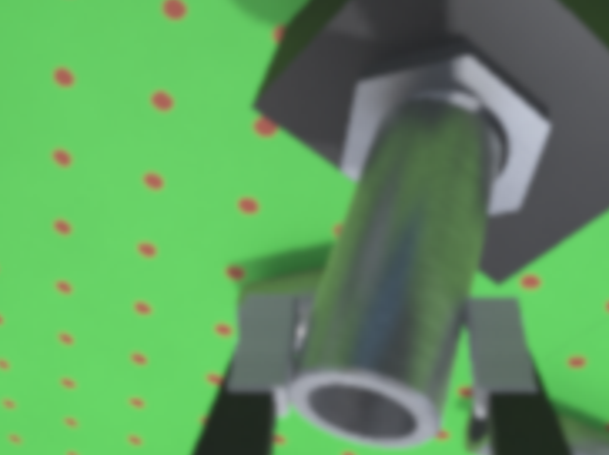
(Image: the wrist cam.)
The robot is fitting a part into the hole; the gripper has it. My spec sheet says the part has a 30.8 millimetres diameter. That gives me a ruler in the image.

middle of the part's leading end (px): (437,146)
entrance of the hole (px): (442,148)
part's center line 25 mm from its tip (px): (415,223)
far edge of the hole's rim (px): (438,200)
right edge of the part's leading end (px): (500,158)
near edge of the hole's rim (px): (447,91)
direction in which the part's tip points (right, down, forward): [0.23, -0.80, 0.55]
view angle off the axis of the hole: 36°
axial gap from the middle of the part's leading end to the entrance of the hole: 5.6 mm
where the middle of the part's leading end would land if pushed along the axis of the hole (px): (438,133)
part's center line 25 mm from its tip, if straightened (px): (431,212)
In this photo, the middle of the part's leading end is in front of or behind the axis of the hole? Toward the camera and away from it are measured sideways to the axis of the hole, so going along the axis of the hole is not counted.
in front
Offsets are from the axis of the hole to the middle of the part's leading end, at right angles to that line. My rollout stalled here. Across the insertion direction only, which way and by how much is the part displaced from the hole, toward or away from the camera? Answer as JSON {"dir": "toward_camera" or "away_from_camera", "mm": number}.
{"dir": "toward_camera", "mm": 4.6}
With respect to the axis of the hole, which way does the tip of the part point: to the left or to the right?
right
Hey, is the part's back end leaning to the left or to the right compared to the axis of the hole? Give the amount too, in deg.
left, 8°
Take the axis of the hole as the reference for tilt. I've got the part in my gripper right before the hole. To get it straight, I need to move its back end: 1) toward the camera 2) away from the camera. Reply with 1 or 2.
1
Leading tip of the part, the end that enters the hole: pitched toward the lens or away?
Toward the lens
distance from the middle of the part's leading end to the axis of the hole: 4.7 mm
